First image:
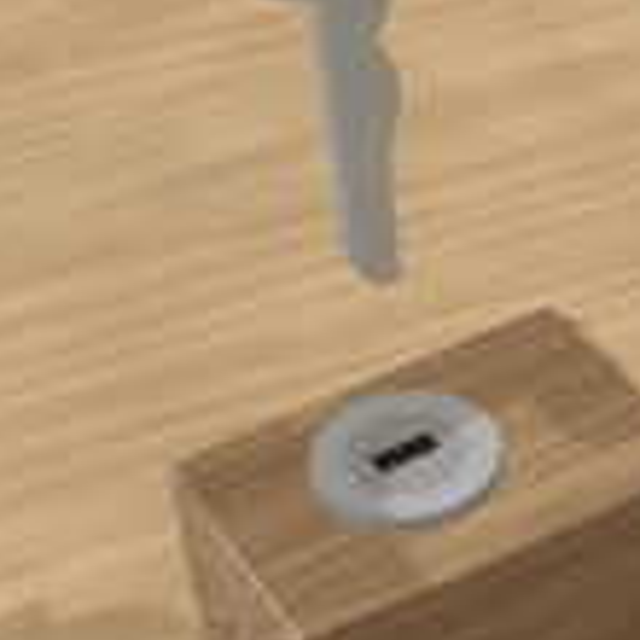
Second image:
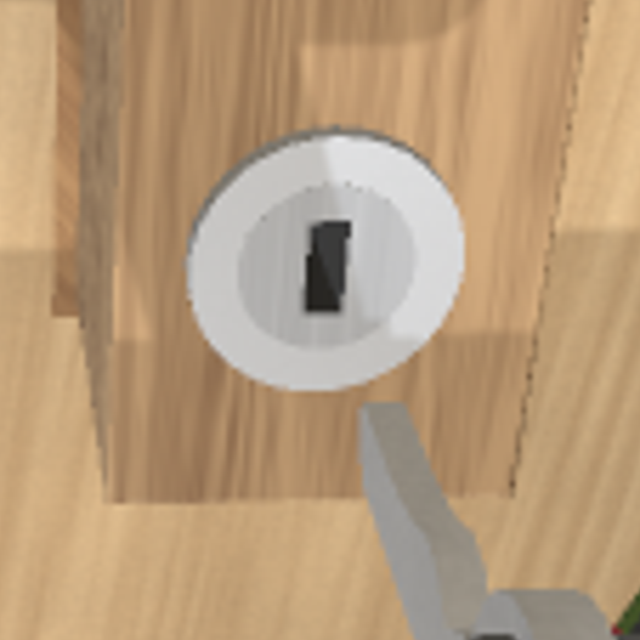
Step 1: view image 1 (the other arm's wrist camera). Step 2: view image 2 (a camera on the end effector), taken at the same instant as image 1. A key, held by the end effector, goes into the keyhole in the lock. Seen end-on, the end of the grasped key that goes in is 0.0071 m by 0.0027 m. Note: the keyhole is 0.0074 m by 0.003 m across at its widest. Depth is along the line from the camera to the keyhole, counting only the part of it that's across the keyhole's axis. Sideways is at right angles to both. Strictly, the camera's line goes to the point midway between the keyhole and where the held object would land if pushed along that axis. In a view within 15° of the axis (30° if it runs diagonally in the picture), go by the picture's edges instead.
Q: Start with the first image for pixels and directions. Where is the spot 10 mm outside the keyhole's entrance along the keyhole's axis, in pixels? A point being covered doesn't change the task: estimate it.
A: [396, 378]
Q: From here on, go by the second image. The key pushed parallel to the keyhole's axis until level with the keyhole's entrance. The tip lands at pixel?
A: [326, 268]
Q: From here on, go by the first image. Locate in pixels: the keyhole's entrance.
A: [405, 452]
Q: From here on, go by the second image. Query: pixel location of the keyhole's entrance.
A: [326, 268]
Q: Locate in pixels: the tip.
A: [380, 415]
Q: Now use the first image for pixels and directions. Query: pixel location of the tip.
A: [384, 276]
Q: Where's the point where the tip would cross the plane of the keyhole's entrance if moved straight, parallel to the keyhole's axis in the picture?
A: [405, 452]
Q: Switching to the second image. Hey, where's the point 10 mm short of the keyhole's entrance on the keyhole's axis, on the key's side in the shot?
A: [348, 328]
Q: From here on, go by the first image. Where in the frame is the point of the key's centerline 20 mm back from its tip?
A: [364, 102]
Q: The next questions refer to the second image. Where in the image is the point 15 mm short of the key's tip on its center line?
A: [425, 536]
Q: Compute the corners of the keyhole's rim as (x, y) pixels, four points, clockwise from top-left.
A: [310, 222], [351, 221], [341, 314], [301, 314]
